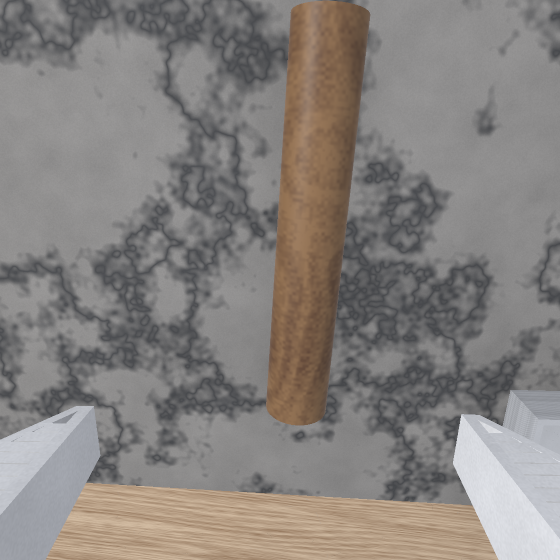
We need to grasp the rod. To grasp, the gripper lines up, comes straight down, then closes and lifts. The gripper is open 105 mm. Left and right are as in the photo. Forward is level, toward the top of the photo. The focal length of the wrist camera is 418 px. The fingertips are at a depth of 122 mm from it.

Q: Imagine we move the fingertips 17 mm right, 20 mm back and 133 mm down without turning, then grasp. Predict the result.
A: It's held firmly, and lifts cleanly.
